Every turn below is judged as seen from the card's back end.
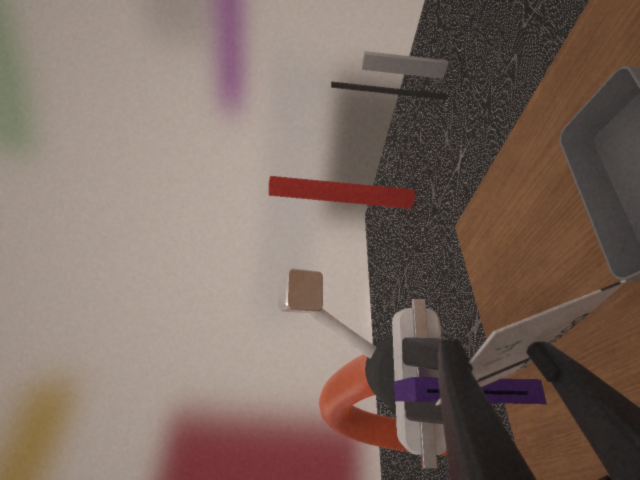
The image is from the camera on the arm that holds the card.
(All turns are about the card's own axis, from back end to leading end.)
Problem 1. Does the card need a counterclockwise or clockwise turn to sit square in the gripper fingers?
clockwise
